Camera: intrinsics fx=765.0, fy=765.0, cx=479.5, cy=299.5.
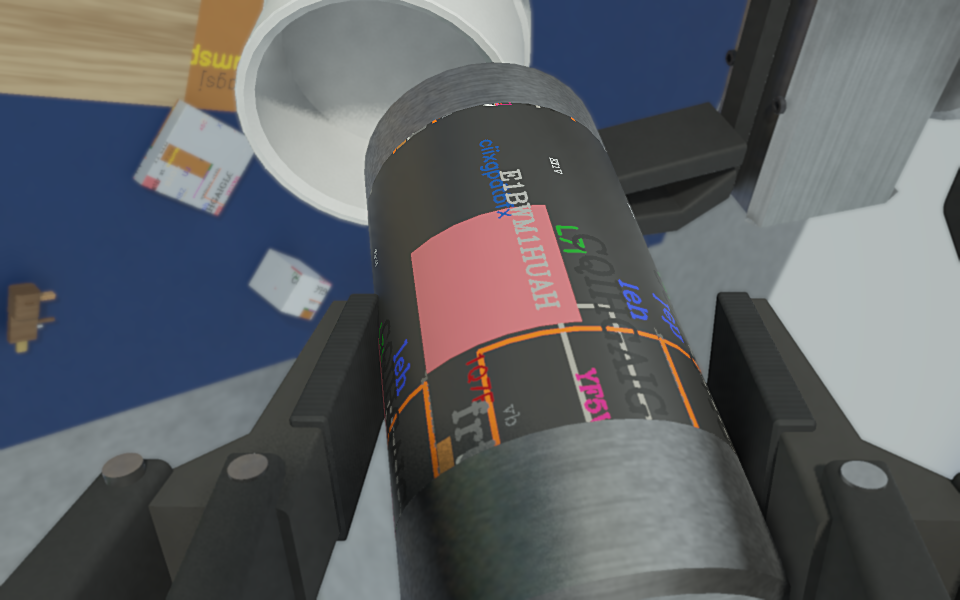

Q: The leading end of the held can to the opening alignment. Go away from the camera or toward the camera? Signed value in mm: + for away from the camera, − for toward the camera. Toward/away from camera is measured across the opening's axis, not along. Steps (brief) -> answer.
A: Leading end at (481, 162), opening at (379, 124)
Gap along the axis ≈ 13.2 mm
Pushed straight in, it lands at (483, 125)
Its miss has a component of 17.0 px toward the camera
Scale that way ≈ 3.6 px/mm
Offset = 17.0 / 3.6 = 4.7 mm
Answer: 4.7
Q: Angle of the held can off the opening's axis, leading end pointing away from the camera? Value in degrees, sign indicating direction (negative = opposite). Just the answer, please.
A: 2
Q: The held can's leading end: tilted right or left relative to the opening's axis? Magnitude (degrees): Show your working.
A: Leading end at (481, 162)
50 mm back along its center line: (525, 339)
If it were straight, that would be at (466, 342)
The difference has a component of 57.2 px right
At about 5.71 px/mm, that's 57.2 / 5.71 = 10.0 mm
Its tail end leans asin(10.0 / 50) = 12° that way, so its leading end points left
Answer: left, 12 degrees
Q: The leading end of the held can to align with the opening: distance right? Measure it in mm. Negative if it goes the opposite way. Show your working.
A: Leading end at (481, 162), opening at (379, 124)
Gap along the axis ≈ 13.2 mm
Pushed straight in, it lands at (483, 125)
Its miss has a component of 103.3 px right
Scale that way ≈ 4.38 px/mm
Offset = 103.3 / 4.38 = 23.6 mm
Answer: -23.6
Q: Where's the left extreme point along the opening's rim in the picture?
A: (252, 101)
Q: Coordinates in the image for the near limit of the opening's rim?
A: (390, 7)
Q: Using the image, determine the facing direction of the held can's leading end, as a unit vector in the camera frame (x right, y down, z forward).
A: [-0.15, -0.74, 0.66]
